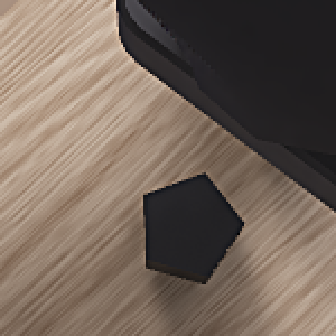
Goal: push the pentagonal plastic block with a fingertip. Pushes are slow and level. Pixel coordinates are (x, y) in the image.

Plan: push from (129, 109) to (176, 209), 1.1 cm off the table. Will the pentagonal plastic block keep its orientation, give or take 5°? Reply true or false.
true

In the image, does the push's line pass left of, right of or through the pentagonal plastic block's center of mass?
Through it

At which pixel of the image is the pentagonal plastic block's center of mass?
(188, 230)

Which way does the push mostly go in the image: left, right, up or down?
down
